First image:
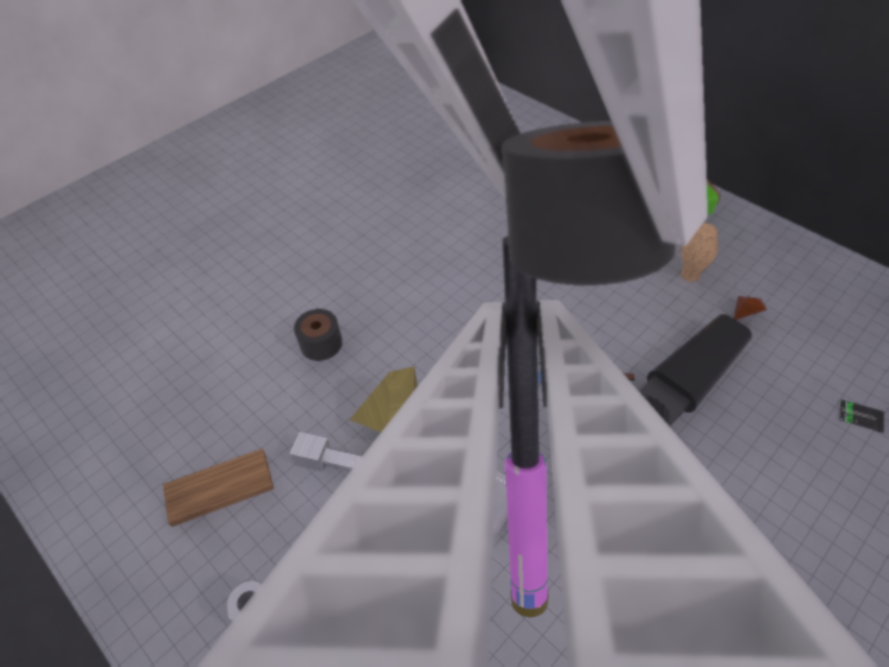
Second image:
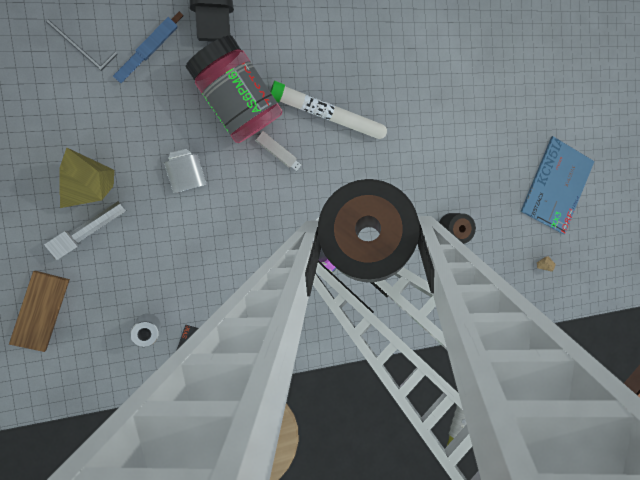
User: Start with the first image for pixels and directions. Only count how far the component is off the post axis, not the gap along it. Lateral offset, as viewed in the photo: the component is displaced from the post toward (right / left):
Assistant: Right
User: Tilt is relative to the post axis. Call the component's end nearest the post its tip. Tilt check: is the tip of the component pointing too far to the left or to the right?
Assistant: right
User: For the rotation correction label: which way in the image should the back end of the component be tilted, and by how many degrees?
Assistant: Right, 2°
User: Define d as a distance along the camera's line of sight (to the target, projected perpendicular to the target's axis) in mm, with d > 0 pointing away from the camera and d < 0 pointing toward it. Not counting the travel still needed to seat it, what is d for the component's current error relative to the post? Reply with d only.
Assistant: -15.1
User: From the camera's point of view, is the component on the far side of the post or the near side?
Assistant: The near side
